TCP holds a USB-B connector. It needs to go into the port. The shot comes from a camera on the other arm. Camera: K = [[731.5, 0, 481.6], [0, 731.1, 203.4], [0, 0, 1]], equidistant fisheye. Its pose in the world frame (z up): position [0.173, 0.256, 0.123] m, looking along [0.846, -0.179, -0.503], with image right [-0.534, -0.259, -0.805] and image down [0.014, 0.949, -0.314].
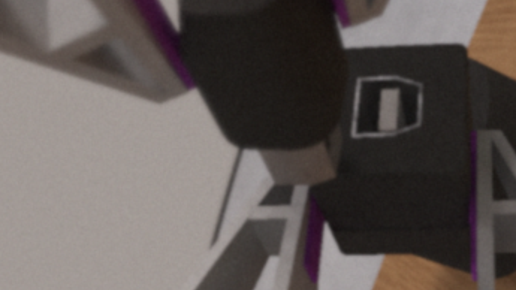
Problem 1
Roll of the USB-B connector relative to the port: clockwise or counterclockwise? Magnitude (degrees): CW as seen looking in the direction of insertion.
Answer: Clockwise, 4°

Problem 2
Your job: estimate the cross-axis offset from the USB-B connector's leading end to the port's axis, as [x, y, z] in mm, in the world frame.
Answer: [-1.2, -10.5, -6.4]
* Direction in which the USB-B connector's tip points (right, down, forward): [0.03, 0.48, 0.88]

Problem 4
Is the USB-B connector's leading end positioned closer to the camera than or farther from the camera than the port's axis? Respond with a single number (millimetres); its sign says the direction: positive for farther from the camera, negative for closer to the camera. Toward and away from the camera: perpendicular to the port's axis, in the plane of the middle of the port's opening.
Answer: -5.5

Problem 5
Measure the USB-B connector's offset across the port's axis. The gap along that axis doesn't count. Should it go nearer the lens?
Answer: No
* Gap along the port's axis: 2.1 mm
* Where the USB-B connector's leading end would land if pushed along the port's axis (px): (314, 166)

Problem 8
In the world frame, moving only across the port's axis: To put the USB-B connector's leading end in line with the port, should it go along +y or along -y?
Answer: -y
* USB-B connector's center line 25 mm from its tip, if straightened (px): (253, 15)

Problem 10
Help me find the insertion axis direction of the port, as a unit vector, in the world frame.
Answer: [0.74, 0.29, -0.61]
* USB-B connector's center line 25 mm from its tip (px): (253, 15)
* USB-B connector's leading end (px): (310, 157)
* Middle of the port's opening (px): (387, 105)
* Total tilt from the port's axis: 0°
